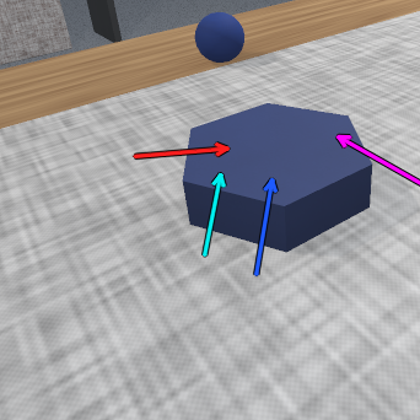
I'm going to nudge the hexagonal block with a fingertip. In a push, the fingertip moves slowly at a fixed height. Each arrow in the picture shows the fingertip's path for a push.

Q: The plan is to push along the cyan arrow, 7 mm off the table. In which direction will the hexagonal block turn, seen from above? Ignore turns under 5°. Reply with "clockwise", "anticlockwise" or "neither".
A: clockwise

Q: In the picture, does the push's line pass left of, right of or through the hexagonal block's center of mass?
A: Left of it

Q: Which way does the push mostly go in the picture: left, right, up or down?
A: up

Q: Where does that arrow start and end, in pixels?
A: From (204, 254) to (220, 174)
